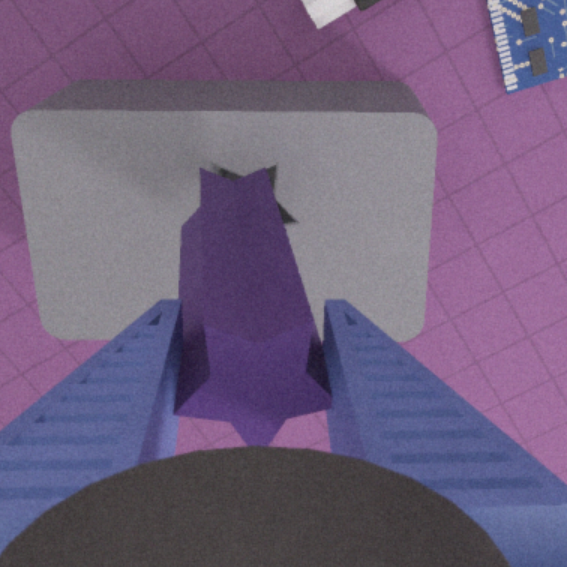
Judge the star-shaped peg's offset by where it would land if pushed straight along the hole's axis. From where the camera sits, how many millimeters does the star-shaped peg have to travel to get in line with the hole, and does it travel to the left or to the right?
3.3 mm, to the right

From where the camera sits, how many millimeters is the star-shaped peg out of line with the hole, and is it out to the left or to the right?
3.3 mm, to the left

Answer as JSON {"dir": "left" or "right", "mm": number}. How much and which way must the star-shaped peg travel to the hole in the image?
{"dir": "right", "mm": 3.3}

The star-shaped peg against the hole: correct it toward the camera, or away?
away

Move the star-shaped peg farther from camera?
Yes

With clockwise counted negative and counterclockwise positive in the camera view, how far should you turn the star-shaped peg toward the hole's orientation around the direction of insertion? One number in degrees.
+1.6°

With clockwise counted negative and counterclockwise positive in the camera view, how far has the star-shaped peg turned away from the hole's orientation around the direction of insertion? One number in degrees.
-1.6°

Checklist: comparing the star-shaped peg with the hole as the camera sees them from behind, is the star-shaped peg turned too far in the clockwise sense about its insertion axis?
Yes

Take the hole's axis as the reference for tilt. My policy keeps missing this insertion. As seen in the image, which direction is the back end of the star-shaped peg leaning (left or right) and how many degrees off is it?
Right, 8.0 degrees

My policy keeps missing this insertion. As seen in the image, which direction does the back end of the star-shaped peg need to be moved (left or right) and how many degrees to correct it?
Left, 8.0 degrees

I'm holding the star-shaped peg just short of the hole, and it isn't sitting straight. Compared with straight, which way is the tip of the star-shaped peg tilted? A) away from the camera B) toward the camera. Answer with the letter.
A

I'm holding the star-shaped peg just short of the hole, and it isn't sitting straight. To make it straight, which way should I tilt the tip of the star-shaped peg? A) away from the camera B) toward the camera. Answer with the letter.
B
